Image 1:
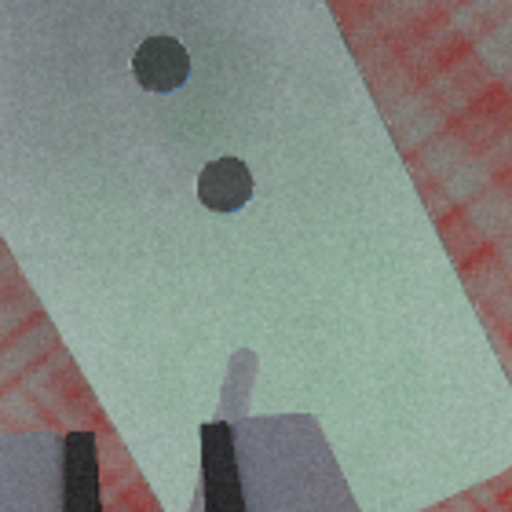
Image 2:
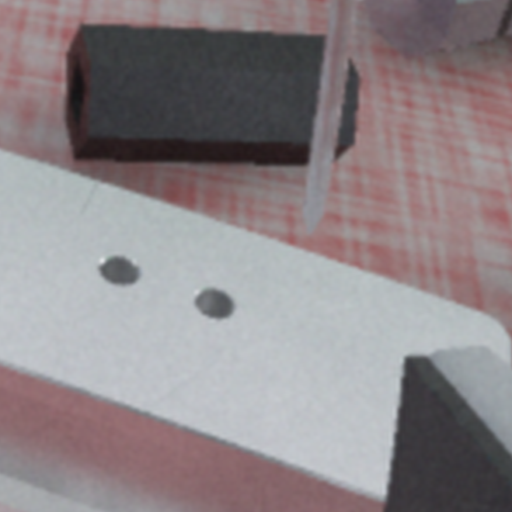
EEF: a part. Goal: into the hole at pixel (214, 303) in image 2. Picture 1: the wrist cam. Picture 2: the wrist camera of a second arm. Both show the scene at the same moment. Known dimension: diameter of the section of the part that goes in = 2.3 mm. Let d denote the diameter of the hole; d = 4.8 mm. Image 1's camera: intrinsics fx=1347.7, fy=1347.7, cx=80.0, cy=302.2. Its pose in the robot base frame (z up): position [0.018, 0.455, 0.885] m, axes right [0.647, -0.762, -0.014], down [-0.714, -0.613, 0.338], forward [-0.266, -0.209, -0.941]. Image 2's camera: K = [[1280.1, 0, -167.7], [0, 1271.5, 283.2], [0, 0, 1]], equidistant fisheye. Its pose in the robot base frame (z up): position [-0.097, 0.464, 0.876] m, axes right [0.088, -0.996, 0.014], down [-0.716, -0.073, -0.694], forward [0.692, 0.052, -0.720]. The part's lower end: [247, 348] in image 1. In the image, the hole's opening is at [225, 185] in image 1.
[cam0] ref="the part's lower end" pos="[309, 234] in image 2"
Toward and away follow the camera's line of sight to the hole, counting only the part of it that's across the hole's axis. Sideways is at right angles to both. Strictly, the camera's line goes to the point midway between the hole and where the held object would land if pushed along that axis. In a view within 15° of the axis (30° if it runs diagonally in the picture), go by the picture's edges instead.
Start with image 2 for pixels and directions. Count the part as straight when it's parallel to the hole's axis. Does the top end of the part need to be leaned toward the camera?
No

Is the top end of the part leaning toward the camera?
Yes

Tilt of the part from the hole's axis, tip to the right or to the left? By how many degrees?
7 deg right

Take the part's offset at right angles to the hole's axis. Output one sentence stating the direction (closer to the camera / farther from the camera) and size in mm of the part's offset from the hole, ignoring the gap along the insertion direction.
The part is 3.3 mm closer to the camera.

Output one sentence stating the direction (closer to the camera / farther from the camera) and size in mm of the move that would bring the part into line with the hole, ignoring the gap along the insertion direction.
Move it 3.3 mm farther from the camera.

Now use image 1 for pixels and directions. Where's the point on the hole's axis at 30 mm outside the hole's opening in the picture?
[266, 306]

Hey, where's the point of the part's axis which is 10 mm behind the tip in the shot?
[236, 394]

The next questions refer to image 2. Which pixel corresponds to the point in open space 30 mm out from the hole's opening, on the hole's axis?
[279, 94]

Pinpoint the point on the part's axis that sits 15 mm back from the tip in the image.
[326, 126]

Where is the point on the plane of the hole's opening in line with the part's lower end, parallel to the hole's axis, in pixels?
[267, 344]

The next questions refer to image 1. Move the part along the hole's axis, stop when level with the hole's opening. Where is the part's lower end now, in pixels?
[226, 275]

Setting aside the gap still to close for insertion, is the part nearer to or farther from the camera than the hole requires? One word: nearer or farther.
farther

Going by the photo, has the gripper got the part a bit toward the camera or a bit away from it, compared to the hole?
A bit away from the camera, 7.7 mm.
